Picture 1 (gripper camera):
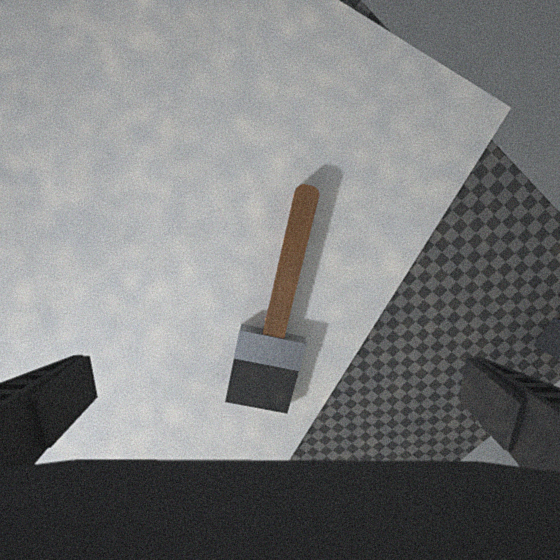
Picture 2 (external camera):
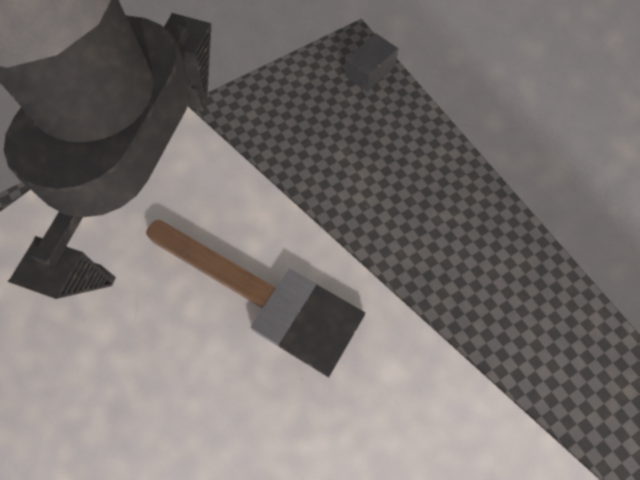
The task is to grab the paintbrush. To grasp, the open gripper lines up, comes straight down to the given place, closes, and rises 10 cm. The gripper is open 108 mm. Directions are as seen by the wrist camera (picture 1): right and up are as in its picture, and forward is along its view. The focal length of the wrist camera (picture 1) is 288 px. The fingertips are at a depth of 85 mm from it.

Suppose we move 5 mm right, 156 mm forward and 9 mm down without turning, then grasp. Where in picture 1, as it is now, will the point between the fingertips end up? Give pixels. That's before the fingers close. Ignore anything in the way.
(285, 325)

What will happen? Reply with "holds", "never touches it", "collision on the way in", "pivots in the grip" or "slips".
holds

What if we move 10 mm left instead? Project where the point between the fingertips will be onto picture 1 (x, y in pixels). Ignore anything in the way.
(243, 377)
